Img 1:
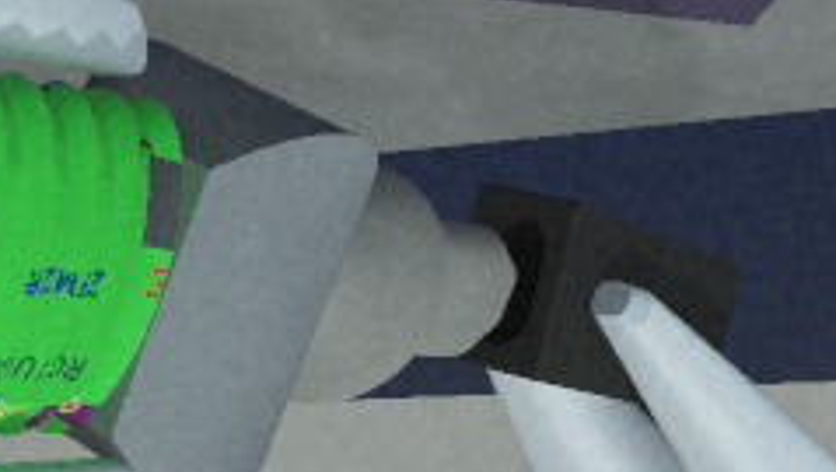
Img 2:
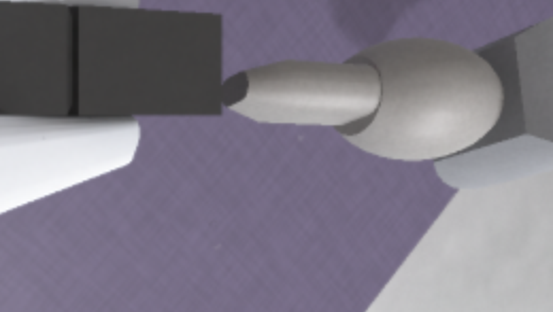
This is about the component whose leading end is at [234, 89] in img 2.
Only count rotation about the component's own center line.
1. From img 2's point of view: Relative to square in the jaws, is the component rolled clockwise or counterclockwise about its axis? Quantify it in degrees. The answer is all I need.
24 degrees counterclockwise
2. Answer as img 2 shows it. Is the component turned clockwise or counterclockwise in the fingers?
Counterclockwise
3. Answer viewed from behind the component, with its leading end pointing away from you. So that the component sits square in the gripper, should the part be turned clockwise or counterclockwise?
Counterclockwise
